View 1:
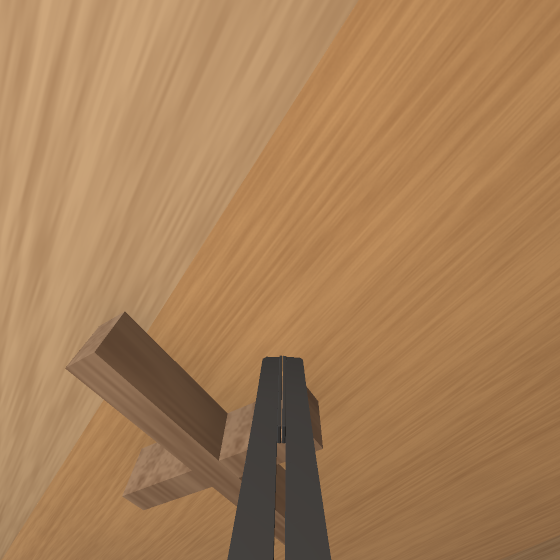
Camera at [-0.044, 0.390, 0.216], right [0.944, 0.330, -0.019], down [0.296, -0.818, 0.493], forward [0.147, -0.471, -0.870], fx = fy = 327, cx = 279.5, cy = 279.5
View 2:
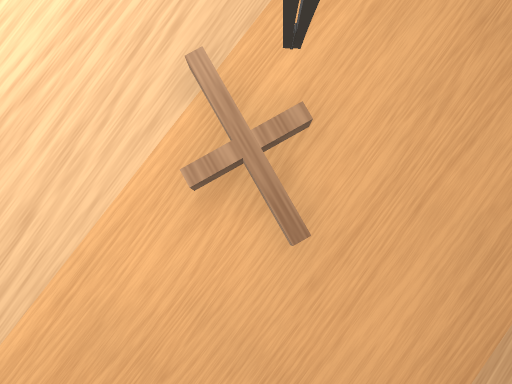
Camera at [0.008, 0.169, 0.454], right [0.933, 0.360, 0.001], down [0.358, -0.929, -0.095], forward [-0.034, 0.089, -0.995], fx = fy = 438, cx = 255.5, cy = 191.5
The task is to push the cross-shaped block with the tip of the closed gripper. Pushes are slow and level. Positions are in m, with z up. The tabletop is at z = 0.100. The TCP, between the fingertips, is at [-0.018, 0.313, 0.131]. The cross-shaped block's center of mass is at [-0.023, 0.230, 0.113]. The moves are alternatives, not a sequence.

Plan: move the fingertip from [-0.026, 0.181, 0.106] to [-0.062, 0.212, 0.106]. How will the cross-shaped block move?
It slides, and turns clockwise by about 25° (seen from above).

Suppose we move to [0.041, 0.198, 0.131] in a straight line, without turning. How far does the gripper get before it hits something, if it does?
All the way

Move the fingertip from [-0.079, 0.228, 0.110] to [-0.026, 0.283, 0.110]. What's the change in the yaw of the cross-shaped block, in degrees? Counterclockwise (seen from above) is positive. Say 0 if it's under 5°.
-36

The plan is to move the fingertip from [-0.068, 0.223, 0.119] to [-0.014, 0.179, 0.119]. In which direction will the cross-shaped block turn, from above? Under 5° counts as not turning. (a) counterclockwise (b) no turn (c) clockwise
a

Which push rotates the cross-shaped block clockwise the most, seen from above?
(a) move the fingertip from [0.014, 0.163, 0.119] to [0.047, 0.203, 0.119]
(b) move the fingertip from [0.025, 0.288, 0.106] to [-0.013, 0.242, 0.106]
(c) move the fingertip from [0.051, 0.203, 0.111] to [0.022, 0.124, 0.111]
(c)

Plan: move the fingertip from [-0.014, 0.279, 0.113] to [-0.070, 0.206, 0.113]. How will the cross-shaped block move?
It slides, and turns counterclockwise by about 40° (seen from above).

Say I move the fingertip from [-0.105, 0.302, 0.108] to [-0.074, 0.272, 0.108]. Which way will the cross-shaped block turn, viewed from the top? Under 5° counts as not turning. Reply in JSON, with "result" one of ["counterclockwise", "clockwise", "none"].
{"result": "none"}

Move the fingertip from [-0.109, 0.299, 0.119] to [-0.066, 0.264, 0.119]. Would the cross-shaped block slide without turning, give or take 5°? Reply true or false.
true

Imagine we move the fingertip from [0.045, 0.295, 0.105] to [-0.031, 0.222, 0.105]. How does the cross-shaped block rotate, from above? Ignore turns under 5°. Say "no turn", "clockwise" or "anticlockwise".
no turn

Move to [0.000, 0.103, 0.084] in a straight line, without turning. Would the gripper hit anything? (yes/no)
yes

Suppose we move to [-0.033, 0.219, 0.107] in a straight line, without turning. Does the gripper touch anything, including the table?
Yes.
